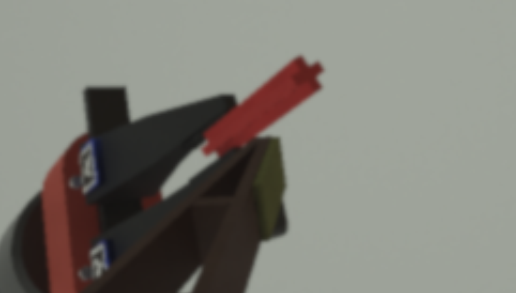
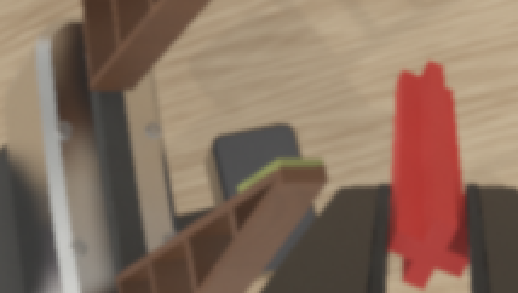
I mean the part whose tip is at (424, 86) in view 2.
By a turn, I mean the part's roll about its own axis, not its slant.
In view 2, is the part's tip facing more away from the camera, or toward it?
Away

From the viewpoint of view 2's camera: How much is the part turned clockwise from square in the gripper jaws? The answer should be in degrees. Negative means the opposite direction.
24

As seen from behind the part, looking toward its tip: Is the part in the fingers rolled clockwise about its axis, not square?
Yes
